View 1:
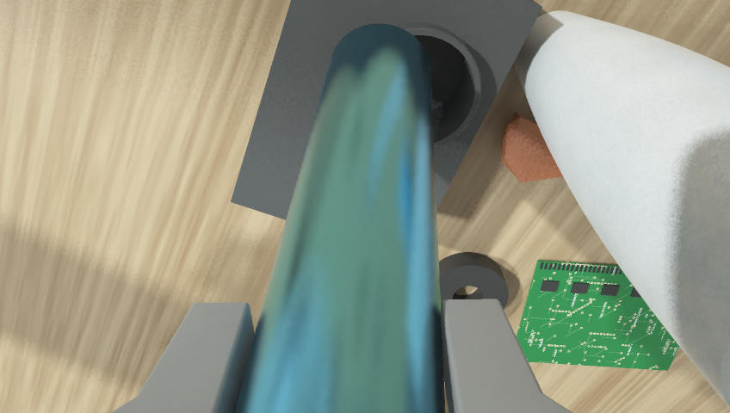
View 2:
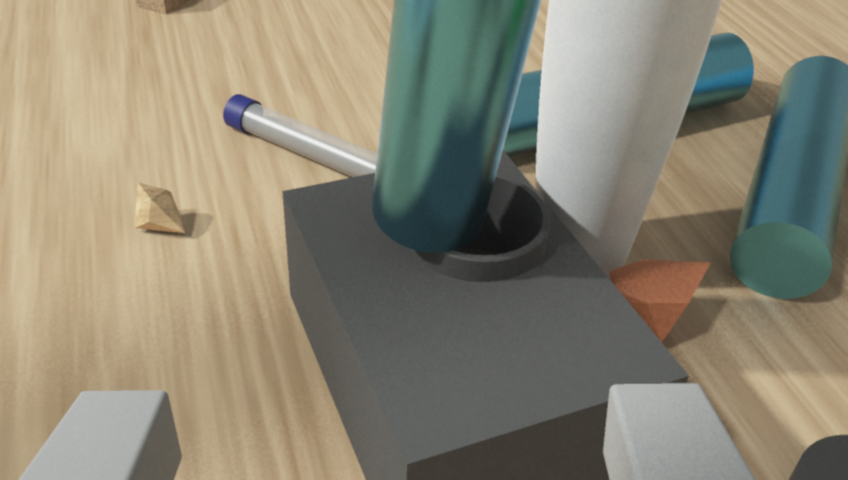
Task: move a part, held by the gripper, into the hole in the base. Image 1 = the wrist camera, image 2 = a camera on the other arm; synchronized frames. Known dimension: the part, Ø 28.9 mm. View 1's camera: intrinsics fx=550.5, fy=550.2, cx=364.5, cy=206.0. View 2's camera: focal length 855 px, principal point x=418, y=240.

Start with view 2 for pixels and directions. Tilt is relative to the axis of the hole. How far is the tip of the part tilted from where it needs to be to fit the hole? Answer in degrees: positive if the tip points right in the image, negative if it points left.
-5.0°
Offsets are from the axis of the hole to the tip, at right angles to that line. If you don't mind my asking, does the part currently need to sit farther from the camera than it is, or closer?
farther
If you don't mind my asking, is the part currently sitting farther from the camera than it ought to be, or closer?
closer
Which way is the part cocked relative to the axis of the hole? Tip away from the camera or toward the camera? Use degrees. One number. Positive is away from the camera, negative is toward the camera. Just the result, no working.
8.9
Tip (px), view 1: x=379, y=73
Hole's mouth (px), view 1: x=417, y=93
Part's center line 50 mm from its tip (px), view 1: x=367, y=178
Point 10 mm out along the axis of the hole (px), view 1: x=419, y=105
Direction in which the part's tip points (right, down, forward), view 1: [0.07, -0.64, 0.77]
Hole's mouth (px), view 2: x=477, y=212
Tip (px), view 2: x=428, y=208
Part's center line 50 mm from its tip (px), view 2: x=457, y=48
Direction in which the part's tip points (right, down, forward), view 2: [-0.11, 0.65, 0.76]
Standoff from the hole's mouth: 3 mm
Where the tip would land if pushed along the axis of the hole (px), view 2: x=428, y=217
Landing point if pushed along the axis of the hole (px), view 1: x=379, y=70
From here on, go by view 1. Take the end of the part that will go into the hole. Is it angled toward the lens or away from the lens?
Toward the lens
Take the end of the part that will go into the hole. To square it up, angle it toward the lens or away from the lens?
Away from the lens
